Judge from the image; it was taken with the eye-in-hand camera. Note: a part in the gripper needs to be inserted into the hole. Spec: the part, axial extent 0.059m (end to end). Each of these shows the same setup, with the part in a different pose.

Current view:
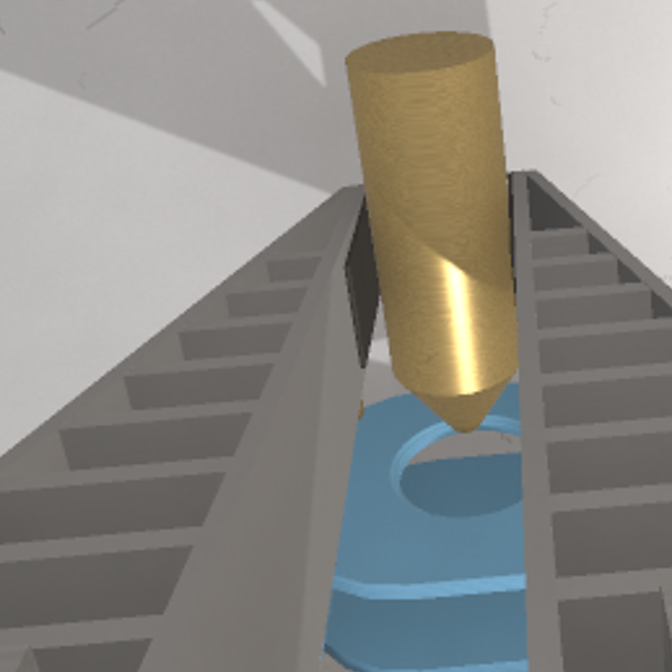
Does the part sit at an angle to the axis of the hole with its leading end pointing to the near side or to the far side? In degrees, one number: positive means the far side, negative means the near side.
0
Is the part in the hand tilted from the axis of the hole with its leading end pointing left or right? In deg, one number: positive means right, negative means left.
0
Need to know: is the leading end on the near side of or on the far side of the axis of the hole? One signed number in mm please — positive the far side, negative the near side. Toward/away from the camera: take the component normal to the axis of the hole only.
0.0
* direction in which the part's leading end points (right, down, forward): [0.08, 0.92, 0.38]
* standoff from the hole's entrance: 7.2 mm

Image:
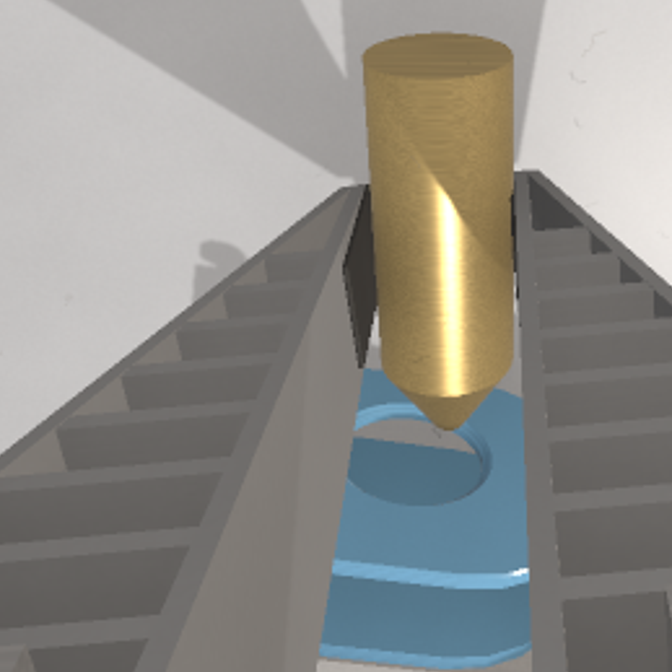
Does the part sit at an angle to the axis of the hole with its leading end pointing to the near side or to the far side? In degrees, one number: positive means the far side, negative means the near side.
2
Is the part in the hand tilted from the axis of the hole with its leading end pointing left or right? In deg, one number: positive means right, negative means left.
10
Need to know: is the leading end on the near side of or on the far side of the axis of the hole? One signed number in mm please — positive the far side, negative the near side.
-0.5
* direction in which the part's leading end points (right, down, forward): [-0.01, 0.91, 0.41]
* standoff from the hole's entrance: 7.0 mm

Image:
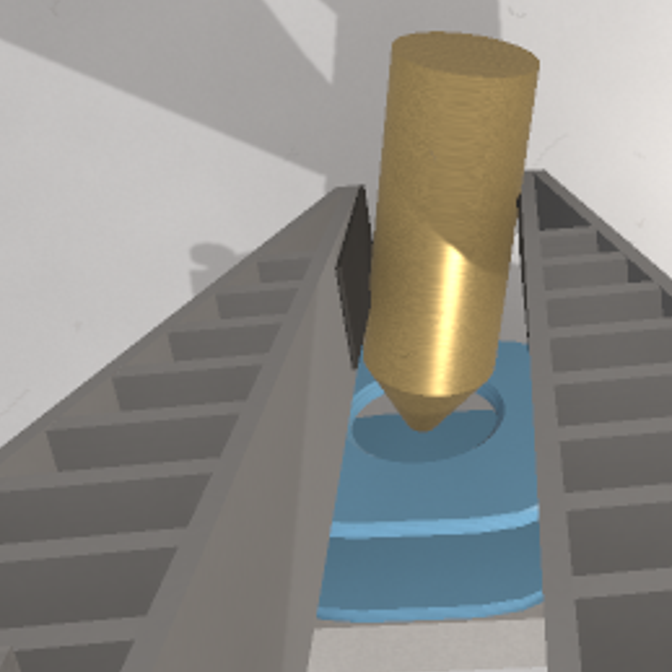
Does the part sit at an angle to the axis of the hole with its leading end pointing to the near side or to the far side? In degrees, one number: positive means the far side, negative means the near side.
1
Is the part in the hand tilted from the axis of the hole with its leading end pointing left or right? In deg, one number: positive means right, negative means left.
-9
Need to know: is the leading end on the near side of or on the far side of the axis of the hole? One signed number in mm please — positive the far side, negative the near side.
-3.6
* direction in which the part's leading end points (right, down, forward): [-0.14, 0.91, 0.38]
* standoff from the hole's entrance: 0.5 mm

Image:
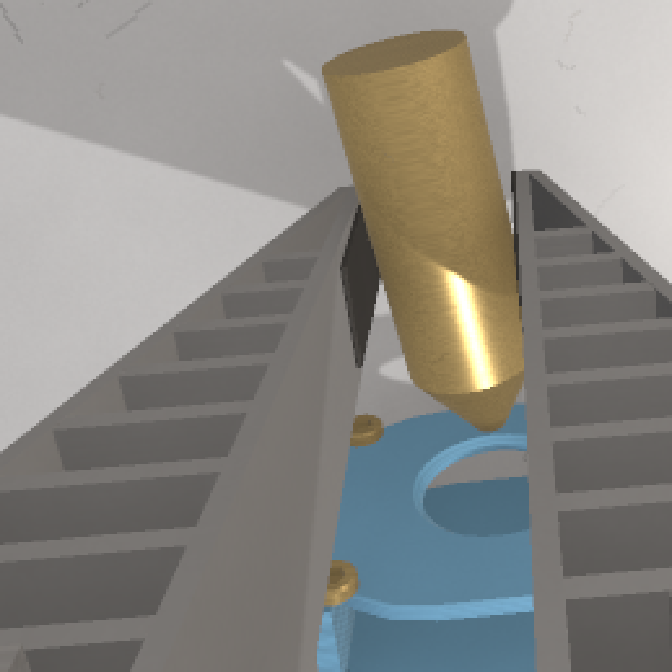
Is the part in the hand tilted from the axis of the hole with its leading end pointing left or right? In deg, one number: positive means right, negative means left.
7
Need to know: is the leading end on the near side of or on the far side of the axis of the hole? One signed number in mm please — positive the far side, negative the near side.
3.9
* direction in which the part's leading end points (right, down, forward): [0.20, 0.92, 0.35]
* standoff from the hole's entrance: 7.7 mm

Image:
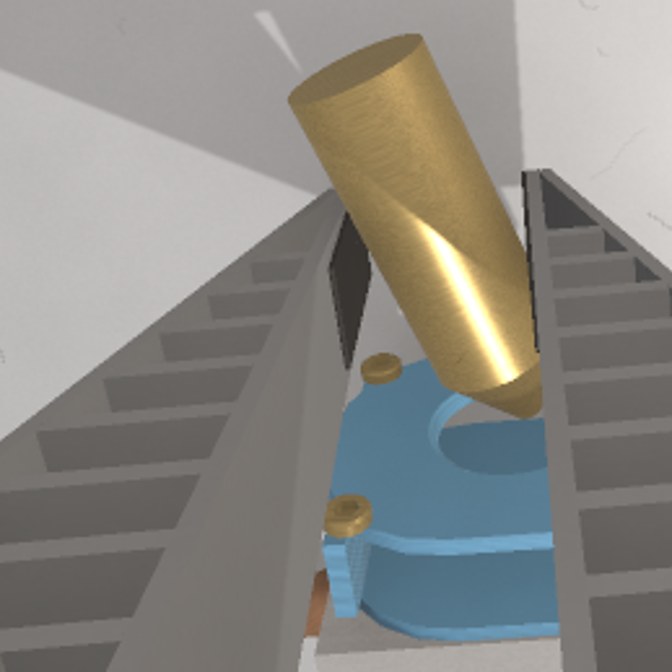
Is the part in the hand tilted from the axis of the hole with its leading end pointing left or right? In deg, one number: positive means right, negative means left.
18
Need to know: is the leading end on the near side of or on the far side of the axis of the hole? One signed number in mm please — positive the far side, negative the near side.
1.5
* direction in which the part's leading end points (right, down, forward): [0.39, 0.84, 0.37]
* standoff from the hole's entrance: 0.9 mm

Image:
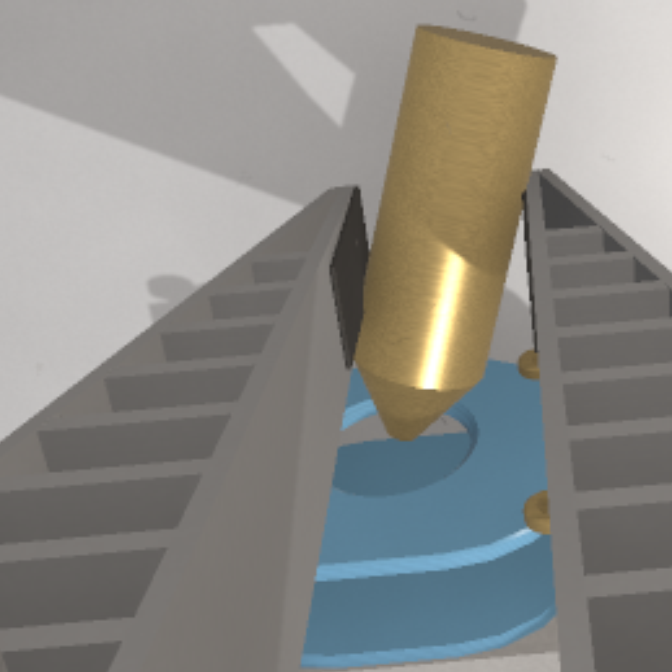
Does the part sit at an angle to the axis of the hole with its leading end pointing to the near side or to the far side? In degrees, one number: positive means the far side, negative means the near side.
-7
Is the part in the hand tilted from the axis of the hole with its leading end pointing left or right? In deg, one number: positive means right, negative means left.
-19
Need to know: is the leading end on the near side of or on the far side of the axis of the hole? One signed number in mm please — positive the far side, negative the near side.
-1.3
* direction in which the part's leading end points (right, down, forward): [-0.22, 0.95, 0.20]
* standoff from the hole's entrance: 1.9 mm

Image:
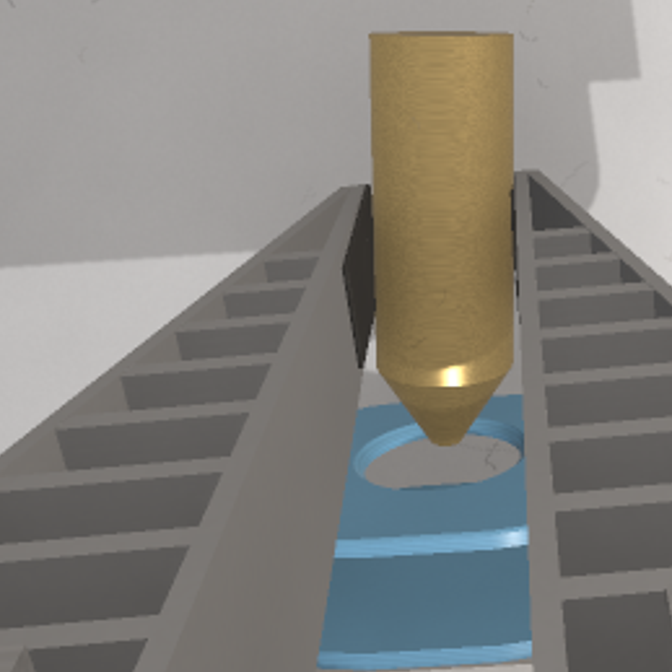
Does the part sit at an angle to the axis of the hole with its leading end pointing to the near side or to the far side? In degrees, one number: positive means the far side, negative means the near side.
1
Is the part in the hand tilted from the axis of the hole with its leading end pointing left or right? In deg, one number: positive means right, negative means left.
-4
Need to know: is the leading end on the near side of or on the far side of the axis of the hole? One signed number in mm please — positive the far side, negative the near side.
2.4
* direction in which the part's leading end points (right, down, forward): [-0.01, 0.99, 0.17]
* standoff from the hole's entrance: 0.6 mm

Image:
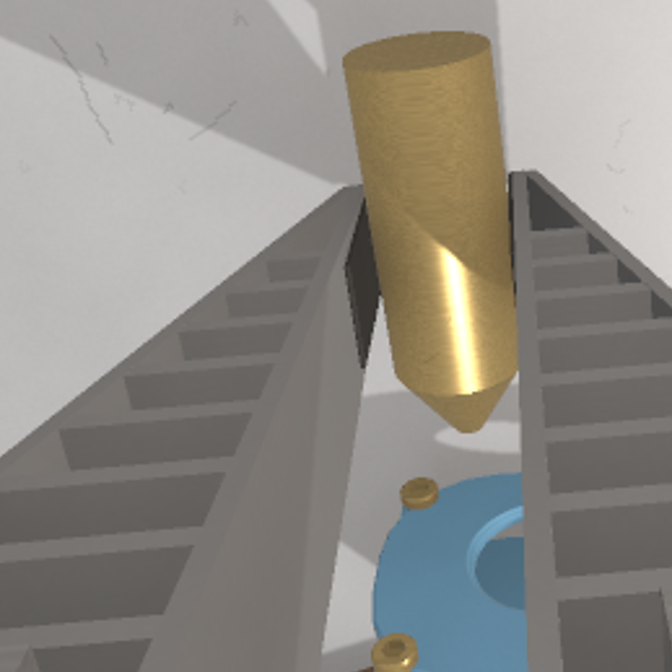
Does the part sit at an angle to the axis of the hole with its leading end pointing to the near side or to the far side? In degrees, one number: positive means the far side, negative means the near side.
-1
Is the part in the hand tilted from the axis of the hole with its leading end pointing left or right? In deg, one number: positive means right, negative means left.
1
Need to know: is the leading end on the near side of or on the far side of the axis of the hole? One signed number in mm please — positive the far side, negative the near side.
-0.8
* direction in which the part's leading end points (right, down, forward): [0.09, 0.92, 0.37]
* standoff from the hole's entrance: 27.2 mm
